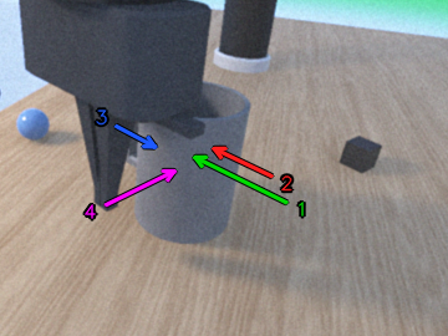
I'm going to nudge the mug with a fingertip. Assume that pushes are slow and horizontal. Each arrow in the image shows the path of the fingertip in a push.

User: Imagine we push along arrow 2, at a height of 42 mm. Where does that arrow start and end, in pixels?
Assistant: From [271, 176] to [214, 148]

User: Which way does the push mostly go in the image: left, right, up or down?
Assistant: left

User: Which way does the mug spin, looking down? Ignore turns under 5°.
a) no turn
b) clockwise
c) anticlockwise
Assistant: c
